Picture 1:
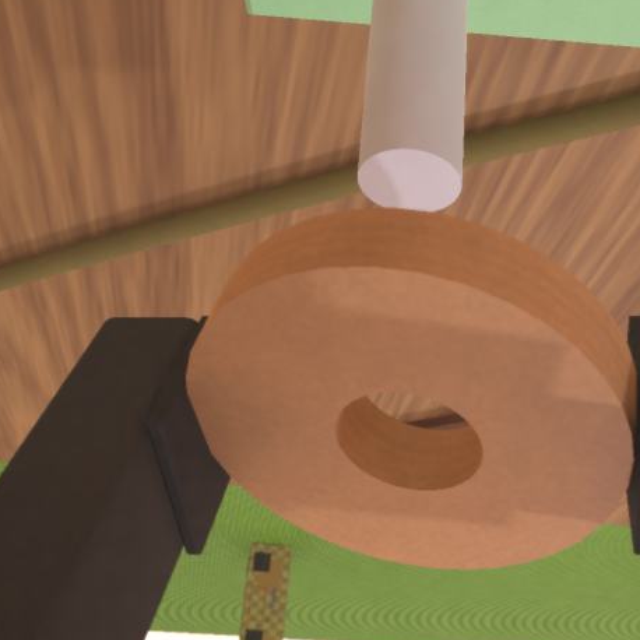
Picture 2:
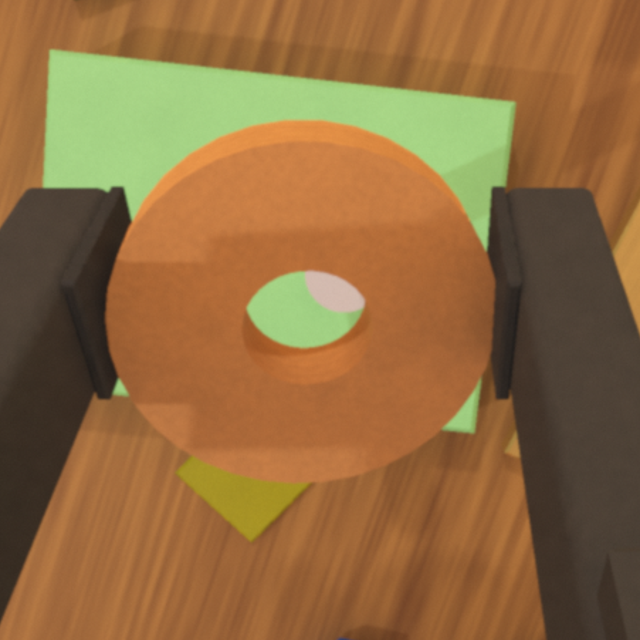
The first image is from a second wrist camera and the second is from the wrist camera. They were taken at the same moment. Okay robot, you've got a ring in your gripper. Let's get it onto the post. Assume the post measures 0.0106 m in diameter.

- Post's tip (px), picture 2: x=343, y=274
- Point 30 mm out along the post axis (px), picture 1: x=393, y=457
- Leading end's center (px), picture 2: x=305, y=295
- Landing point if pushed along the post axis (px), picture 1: x=435, y=185
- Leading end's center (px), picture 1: x=426, y=383
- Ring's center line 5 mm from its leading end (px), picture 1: x=415, y=422
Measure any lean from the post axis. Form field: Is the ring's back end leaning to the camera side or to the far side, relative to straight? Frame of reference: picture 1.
The back end leans 18° to the camera side.
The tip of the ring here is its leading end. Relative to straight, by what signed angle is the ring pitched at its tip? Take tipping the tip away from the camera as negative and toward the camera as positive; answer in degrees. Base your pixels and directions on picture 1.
-18°
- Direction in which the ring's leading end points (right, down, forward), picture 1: [0.13, -0.74, 0.65]
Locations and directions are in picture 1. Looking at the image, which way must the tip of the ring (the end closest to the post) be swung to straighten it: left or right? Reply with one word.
left
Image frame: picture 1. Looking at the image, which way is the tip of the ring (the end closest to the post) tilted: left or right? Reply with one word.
right
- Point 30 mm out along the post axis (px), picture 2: x=322, y=311
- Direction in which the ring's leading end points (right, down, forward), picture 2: [-0.13, -0.45, 0.88]
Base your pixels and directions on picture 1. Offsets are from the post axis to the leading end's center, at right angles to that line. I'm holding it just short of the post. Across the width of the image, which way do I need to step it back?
To the left.
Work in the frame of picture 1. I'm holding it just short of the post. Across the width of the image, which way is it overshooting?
To the right.
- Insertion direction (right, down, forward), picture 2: [0.00, -0.14, 0.99]
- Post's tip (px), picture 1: x=410, y=182
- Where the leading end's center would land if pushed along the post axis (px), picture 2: x=324, y=271
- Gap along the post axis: 22.4 mm
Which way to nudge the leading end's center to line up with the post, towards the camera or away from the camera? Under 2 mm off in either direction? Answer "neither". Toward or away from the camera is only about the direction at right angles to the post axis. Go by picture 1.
neither
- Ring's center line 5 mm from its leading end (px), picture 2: x=307, y=317
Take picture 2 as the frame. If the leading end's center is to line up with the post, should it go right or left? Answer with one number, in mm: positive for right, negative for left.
2.6
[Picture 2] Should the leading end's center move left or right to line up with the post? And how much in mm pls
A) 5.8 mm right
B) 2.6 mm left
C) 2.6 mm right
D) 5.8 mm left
C
